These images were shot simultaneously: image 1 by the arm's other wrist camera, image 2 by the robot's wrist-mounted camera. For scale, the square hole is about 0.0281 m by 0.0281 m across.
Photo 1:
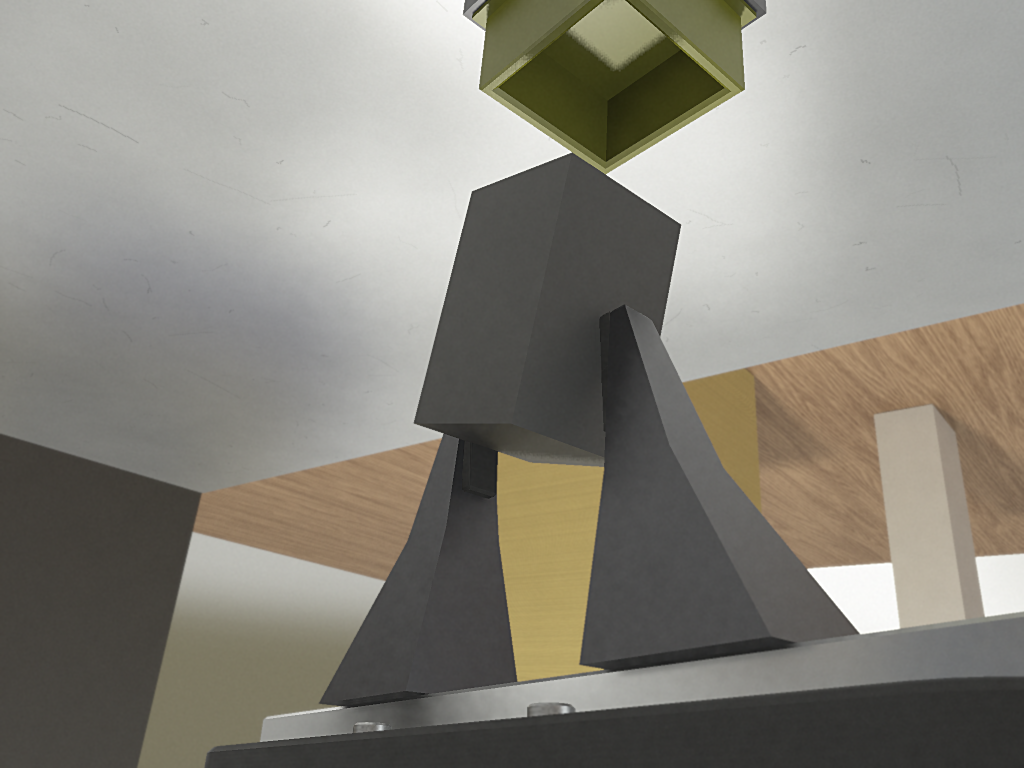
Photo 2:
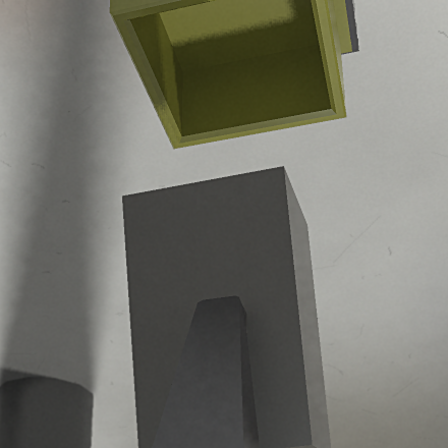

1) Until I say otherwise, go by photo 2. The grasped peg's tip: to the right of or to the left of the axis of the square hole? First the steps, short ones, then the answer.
Leading end at (221, 211), square hole at (237, 70)
Gap along the axis ≈ 25.3 mm
Pushed straight in, it lands at (219, 89)
Its miss has a component of 18.0 px to the left
Scale that way ≈ 5.87 px/mm
Offset = 18.0 / 5.87 = 3.1 mm
Answer: left
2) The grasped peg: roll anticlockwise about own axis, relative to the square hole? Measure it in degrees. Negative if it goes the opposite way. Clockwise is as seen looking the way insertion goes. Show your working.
Across its leading end, its midline runs from (148, 224) to (296, 198)
Matched to the square hole, that would run from (148, 224) to (296, 198)
So it's rolled about 0°
Answer: 0
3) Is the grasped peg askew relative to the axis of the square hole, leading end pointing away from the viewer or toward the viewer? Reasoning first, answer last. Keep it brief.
If it were straight, the grasped peg would be seen about 54° from end-on
It's seen about 68° from end-on
Its tail end leans 68 - 54 = 14° away from the viewer, so its leading end points toward the viewer
Answer: toward
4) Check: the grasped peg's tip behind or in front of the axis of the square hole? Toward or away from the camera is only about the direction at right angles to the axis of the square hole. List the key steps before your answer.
Photo 2: leading end at (221, 211), square hole at (237, 70)
Photo 1: leading end at (574, 207), square hole at (609, 91)
Let g be the gap along the axis, d the offset away from photo 2's camera, and s the offset to the right in photo 2
s ≈ -3.1 mm
In photo 2 it looks 21.0 mm out along the axis: 0.71 g + 0.7 d + 0.01 s = 21.0
In photo 1 it looks -5.2 mm across the axis (right is positive): -0.86 d + 0.51 s = -5.2
Solving: g = 25.5 mm, d = 4.2 mm
Answer: behind
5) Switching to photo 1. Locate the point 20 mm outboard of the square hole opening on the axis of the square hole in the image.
(607, 183)
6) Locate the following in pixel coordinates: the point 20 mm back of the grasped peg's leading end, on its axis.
(549, 322)
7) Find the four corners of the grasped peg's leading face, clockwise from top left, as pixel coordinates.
(471, 191), (572, 152), (681, 224), (576, 250)
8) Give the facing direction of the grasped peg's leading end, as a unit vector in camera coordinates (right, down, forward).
[0.22, -0.95, 0.22]
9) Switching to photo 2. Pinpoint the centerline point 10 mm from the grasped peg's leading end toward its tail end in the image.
(226, 270)
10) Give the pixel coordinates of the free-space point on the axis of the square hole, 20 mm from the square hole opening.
(239, 167)
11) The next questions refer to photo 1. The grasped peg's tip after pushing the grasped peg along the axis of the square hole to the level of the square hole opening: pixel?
(580, 89)
